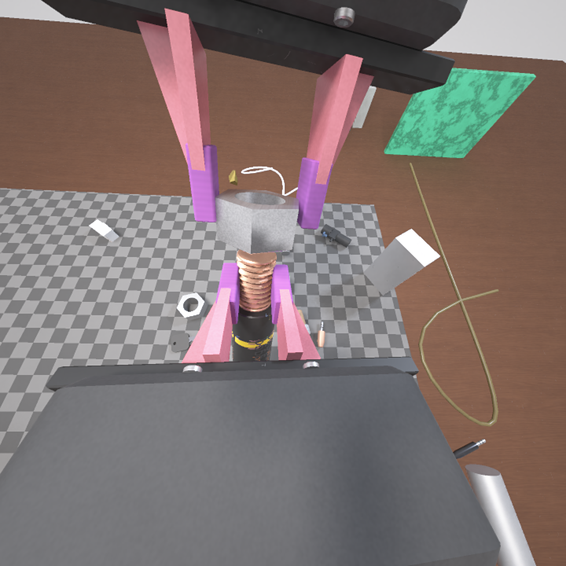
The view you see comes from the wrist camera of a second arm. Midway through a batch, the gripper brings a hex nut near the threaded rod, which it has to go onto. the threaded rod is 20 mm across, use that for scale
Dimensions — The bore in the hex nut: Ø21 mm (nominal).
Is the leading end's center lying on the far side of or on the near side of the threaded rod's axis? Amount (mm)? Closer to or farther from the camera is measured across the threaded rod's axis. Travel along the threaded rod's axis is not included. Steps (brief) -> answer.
Leading end at (258, 237), threaded rod at (257, 253)
Gap along the axis ≈ 8.3 mm
Pushed straight on, it lands at (257, 253)
Its miss has a component of 0.1 px to the far side
Scale that way ≈ 0.91 px/mm
Offset = 0.1 / 0.91 = 0.1 mm
Final answer: Far side, 0.1 mm
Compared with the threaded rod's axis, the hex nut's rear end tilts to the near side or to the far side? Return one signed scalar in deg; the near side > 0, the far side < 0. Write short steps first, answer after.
Leading end at (258, 237)
10 mm back along its center line: (259, 215)
If it were straight, that would be at (259, 215)
The difference has a component of 0.1 px to the near side
At about 0.65 px/mm, that's 0.1 / 0.65 = 0.2 mm
Its rear end leans asin(0.2 / 10) = 1° that way, so its leading end points to the far side
Final answer: 1
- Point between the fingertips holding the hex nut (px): (258, 219)
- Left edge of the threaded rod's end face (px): (238, 251)
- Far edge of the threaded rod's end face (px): (257, 245)
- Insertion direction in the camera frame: [-0.12, 0.82, 0.56]
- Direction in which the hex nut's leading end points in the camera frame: [-0.12, 0.81, 0.57]
